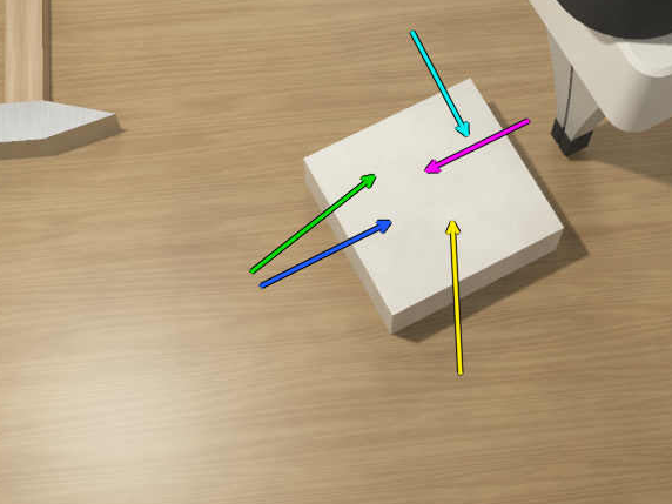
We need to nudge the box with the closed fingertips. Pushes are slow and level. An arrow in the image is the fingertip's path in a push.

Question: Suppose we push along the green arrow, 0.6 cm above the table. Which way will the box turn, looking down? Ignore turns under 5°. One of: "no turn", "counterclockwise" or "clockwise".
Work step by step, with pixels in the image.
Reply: The push goes from (252, 271) to (373, 176).
In the image, it goes mostly right.
The center of mass is at (430, 204). Projected to the push's height, it's at (429, 212).
The push's line passes above the center of mass.
Pushing right, above the center of mass, turns it clockwise.
Answer: clockwise
